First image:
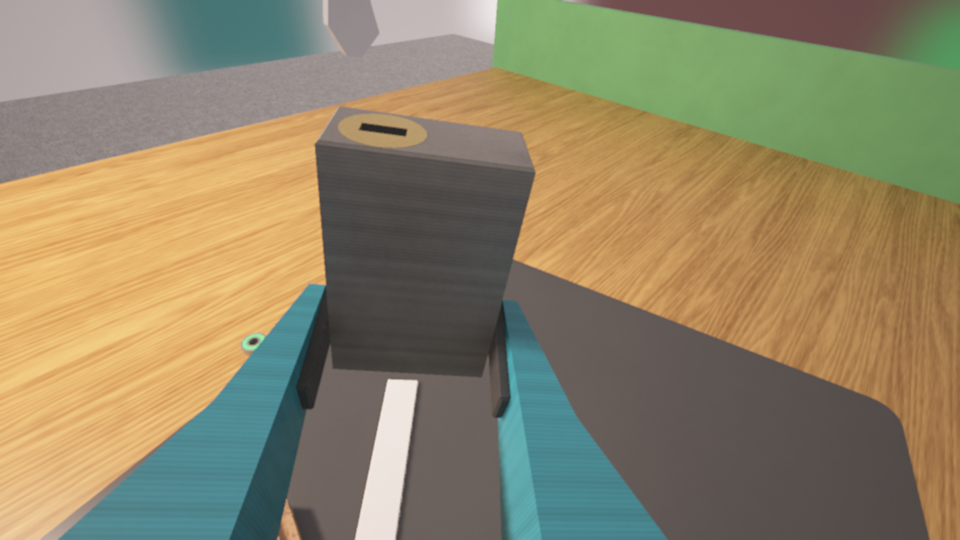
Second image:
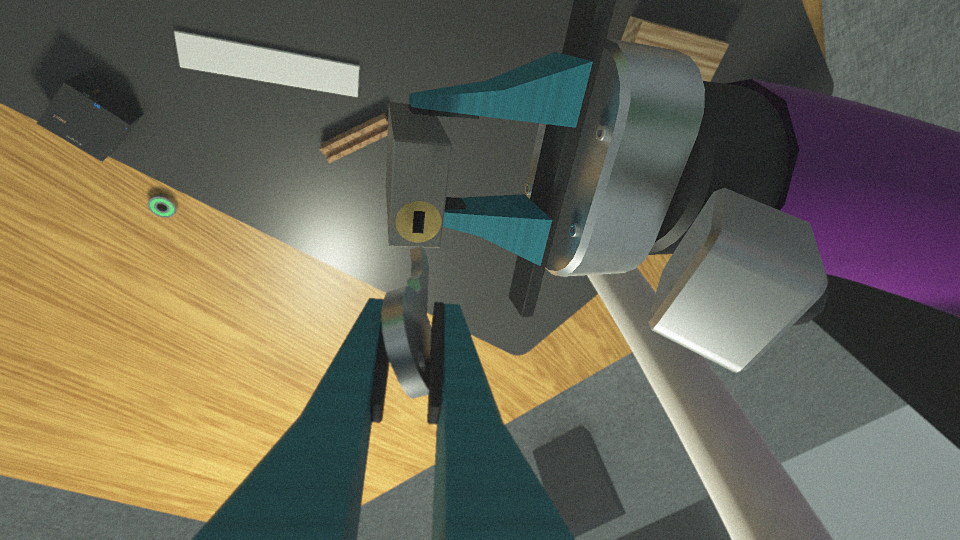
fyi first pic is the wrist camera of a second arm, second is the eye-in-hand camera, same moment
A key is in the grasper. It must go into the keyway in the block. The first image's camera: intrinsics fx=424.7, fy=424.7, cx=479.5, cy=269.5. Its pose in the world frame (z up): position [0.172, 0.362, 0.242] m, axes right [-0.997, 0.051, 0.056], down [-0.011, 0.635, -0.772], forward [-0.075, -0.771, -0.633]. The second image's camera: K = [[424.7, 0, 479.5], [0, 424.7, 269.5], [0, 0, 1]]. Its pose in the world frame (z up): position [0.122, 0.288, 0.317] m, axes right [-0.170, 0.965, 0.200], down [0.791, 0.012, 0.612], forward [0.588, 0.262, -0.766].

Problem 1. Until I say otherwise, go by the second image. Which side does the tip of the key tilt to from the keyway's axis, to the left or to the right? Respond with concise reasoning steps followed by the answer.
Tip at (420, 252)
30 mm back along its center line: (414, 325)
If it were straight, that would be at (433, 327)
The difference has a component of 18.5 px to the left
At about 5.18 px/mm, that's 18.5 / 5.18 = 3.6 mm
Its rear end leans asin(3.6 / 30) = 7° that way, so its tip points to the right
Answer: Right

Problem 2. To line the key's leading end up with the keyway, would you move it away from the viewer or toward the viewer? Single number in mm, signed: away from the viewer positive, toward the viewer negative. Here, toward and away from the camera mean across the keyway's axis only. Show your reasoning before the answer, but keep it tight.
The second image: tip at (420, 252), keyway at (418, 222)
The first image: tip at (351, 55), keyway at (383, 129)
Let g be the gap along the axis, d the offset away from the second image's camera, and s the offset to the right in the second image
s ≈ -1.1 mm
In the second image it looks 7.6 mm out along the axis: 0.44 g + 0.9 d + 0.01 s = 7.6
In the first image it looks 8.7 mm out along the axis: 0.93 g - 0.05 d - 0.36 s = 8.7
Solving: g = 9.1 mm, d = 4.0 mm
Answer: -4.0

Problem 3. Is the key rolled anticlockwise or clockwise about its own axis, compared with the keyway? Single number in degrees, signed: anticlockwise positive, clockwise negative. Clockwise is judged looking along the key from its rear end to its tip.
+24

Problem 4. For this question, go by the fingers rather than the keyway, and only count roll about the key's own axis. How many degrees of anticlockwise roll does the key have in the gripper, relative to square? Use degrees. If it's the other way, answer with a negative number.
+24
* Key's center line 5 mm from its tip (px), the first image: (352, 9)
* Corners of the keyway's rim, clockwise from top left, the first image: (361, 122), (407, 129), (406, 137), (358, 130)
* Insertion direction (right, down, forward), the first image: [-0.16, 0.78, 0.61]
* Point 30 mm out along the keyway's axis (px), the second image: (430, 284)
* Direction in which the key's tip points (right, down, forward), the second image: [-0.08, -0.51, 0.86]
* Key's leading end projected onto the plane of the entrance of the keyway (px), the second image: (417, 236)
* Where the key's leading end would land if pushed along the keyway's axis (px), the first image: (353, 125)
